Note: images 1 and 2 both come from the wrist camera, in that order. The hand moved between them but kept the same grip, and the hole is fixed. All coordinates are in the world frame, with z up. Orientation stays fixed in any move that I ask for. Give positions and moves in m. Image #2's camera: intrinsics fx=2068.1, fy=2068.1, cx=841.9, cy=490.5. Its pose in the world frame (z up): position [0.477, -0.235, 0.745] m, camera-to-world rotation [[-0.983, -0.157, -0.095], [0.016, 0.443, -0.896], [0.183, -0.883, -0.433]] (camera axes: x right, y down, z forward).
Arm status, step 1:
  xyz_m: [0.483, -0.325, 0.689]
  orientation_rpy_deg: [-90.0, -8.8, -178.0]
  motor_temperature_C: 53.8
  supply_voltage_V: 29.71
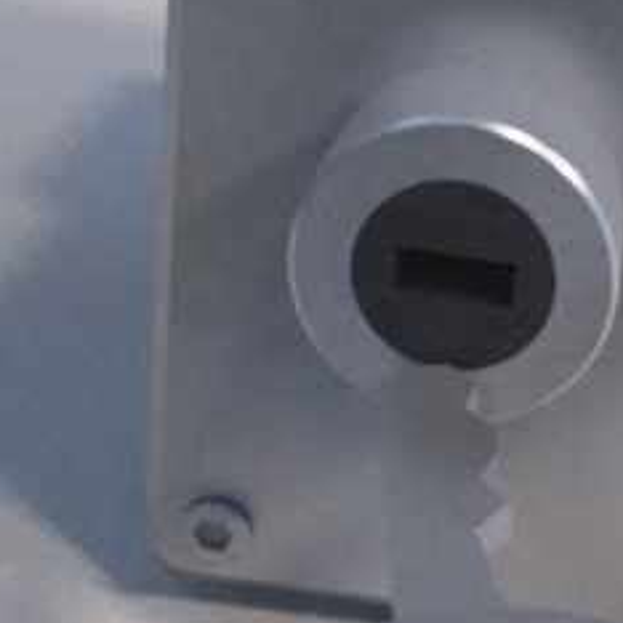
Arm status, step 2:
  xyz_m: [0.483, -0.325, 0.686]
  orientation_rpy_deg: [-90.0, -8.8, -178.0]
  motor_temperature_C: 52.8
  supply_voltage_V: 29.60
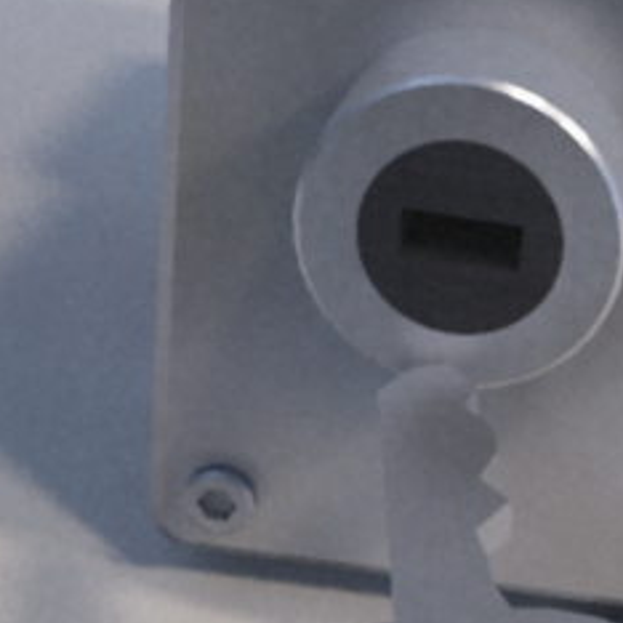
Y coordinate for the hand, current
-0.325 m

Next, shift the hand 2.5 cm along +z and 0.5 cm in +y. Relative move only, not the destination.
[0.000, 0.005, 0.025]
